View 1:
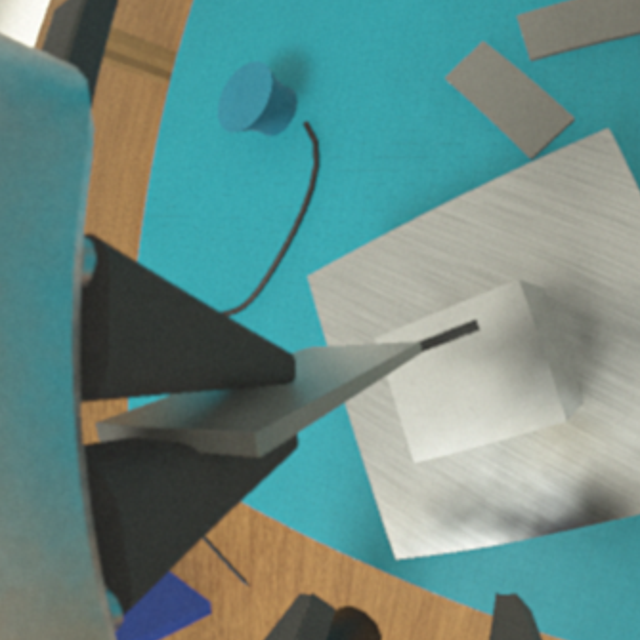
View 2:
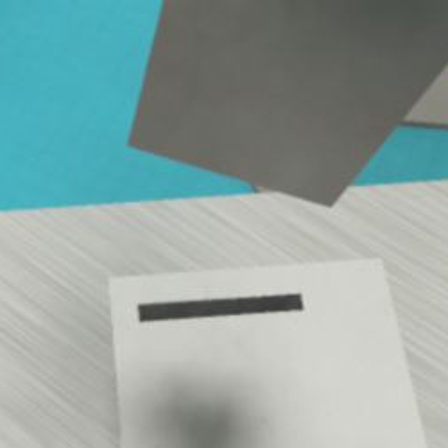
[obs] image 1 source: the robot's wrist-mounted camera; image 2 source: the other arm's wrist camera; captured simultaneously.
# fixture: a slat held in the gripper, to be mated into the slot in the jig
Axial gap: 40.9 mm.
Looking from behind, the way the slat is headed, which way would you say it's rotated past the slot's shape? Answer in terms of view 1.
Clockwise.

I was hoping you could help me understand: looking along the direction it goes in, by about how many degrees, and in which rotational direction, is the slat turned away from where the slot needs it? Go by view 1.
17° clockwise

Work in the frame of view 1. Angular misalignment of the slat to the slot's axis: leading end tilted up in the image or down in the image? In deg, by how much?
up, 7 degrees

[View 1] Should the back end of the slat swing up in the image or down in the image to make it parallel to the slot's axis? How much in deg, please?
up, 7 degrees

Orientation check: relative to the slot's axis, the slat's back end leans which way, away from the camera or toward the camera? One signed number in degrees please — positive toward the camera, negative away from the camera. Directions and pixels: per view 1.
11

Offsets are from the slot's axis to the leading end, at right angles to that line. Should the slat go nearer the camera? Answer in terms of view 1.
Yes

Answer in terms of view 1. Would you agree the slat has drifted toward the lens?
No
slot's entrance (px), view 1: [434, 341]
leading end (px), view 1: [362, 350]
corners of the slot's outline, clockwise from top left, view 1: [392, 351], [476, 318], [479, 330], [396, 362]
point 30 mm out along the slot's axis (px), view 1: [390, 344]
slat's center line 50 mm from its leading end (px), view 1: [262, 394]
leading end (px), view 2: [231, 169]
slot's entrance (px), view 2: [220, 306]
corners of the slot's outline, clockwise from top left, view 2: [137, 304], [301, 292], [304, 309], [139, 321]
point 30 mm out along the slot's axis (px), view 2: [239, 212]
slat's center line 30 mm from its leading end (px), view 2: [304, 26]
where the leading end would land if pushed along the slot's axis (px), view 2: [208, 308]
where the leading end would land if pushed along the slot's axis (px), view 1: [428, 344]
